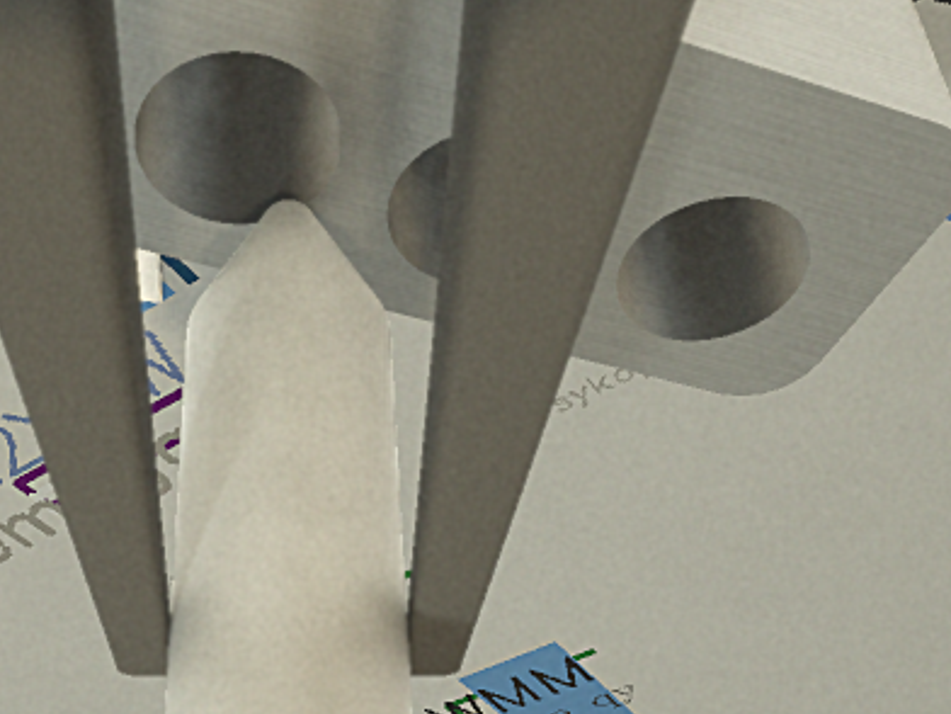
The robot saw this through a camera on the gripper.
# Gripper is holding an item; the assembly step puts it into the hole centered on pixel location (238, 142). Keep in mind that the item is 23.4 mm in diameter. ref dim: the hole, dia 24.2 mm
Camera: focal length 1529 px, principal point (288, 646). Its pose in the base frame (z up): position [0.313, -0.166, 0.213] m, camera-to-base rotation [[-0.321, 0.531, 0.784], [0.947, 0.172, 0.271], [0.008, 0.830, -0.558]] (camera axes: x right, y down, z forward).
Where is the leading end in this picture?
(288, 219)
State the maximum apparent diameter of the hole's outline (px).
207
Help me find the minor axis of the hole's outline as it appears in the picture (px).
171
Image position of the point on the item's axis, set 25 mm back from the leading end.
(288, 364)
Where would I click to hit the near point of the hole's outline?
(236, 51)
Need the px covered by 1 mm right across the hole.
8.6
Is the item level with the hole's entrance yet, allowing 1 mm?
Yes
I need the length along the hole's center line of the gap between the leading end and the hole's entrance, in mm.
0.2
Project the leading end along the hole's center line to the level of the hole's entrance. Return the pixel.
(288, 218)
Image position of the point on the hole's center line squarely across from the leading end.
(238, 144)
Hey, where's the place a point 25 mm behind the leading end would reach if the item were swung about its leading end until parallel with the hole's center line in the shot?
(290, 368)
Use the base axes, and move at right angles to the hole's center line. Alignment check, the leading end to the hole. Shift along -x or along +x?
-x
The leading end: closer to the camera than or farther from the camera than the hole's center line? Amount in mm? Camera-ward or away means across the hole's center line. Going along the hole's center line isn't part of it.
11.1 mm farther
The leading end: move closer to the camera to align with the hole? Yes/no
Yes
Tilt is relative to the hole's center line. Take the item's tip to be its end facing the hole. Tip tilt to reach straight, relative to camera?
2° toward the camera.
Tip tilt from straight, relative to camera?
2° away from the camera.
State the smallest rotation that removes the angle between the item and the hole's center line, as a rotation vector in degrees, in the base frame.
[-1, 1, 0]
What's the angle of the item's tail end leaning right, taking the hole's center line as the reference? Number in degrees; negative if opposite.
-1
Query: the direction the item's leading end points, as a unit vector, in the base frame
[0.02, 0.02, -1.00]
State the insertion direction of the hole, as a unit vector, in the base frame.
[0.00, 0.00, -1.00]
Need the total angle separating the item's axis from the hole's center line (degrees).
2
